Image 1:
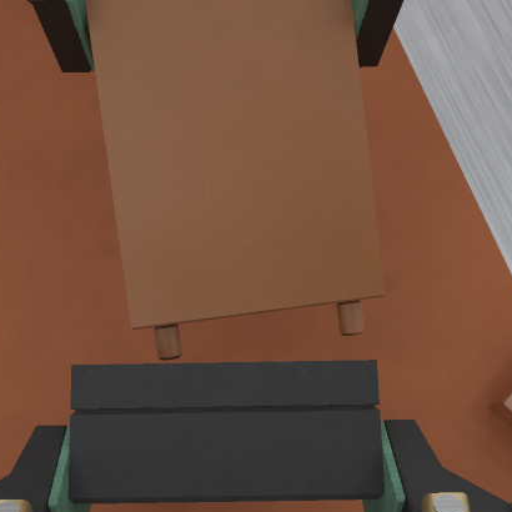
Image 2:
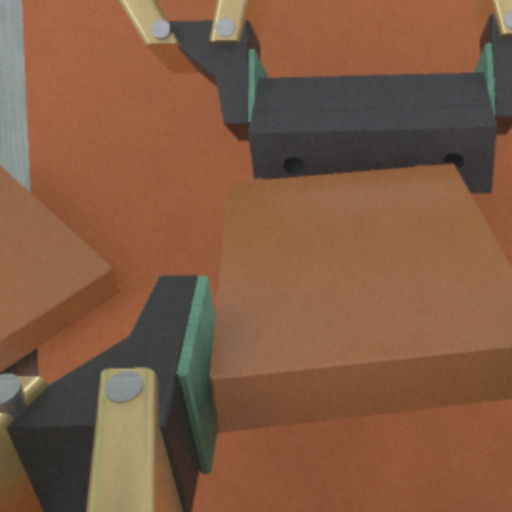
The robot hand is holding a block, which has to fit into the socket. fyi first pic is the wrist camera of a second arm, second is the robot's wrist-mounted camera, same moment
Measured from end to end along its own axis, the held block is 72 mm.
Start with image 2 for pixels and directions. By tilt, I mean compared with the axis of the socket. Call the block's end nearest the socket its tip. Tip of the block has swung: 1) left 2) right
1

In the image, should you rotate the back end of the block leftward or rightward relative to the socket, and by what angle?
Leftward, 6°

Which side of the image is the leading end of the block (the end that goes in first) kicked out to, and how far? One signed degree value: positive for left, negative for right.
6°

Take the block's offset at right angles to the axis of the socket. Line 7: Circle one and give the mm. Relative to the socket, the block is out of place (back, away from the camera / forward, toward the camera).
Back, away from the camera, 1.3 mm

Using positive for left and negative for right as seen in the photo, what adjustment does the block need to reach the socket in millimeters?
-7.3 mm

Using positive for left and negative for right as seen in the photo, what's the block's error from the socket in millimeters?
+7.3 mm

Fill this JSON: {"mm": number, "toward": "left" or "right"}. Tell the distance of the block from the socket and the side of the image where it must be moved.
{"mm": 7.3, "toward": "right"}

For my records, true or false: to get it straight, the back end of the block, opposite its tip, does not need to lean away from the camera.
False
